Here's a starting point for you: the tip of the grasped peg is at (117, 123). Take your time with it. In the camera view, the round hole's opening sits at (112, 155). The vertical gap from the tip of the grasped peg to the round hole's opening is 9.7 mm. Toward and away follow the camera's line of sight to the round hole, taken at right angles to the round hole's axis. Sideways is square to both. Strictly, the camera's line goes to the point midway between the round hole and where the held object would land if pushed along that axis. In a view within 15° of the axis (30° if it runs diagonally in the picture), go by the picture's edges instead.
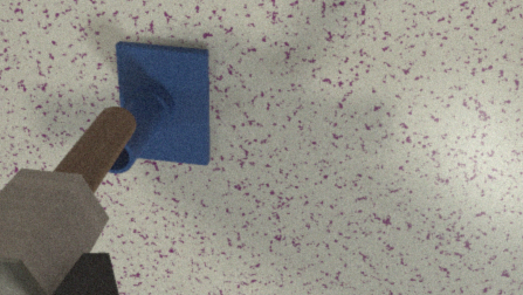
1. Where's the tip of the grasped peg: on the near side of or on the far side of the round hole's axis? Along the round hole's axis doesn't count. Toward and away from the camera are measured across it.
near side
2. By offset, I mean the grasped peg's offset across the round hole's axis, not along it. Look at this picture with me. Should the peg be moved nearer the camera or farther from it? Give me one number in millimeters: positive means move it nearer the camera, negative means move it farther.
-21 mm
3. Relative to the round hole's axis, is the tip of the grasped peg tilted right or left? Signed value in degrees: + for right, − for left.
-3.7
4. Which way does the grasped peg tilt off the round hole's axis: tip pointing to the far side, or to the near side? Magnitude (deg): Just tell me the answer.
4.6 degrees to the far side
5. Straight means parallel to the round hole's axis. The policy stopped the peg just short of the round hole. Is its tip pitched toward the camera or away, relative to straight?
Its tip is pitched away from the camera.
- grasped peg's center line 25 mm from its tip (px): (72, 183)
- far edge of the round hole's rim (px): (103, 166)
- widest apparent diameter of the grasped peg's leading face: 39 px
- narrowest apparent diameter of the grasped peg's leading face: 32 px
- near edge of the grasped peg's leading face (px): (127, 110)
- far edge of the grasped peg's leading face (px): (106, 135)
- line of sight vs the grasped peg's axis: 38.8 degrees
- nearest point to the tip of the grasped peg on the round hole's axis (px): (95, 177)
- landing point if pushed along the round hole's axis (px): (133, 104)
